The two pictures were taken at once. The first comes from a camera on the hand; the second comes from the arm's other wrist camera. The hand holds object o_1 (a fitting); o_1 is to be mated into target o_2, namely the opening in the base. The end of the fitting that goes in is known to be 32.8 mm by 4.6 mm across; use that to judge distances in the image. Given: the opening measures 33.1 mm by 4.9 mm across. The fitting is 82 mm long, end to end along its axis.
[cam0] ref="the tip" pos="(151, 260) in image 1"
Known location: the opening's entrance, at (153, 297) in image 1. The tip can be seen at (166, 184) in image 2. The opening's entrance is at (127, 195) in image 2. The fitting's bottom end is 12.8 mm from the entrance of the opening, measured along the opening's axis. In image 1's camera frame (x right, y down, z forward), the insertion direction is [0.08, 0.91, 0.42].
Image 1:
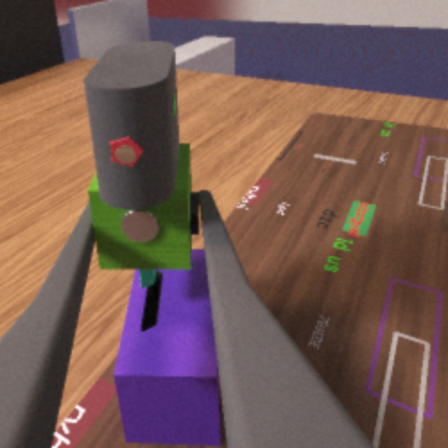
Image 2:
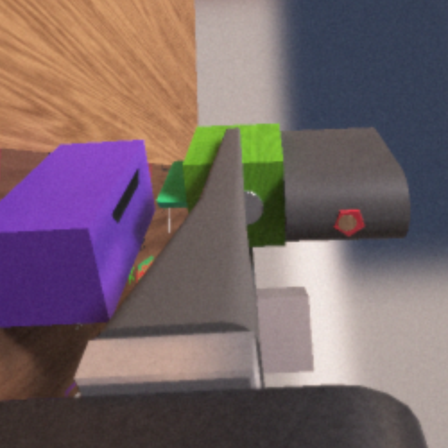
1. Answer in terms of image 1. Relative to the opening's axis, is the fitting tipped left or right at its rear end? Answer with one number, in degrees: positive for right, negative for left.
+1
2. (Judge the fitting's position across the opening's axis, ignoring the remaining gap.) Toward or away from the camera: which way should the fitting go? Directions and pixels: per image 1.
Toward the camera
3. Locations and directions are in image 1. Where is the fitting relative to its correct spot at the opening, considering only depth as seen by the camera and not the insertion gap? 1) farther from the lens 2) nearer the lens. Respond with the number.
1
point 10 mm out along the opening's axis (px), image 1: (150, 277)
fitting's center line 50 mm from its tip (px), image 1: (142, 148)
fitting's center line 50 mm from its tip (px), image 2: (299, 180)
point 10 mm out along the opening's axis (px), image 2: (155, 193)
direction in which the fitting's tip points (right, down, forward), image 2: [-1.00, 0.04, 0.04]
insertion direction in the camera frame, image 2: [-1.00, 0.06, 0.04]
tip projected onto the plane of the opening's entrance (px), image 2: (132, 186)
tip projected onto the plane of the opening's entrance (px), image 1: (154, 285)
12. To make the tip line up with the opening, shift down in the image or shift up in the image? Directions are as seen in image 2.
down
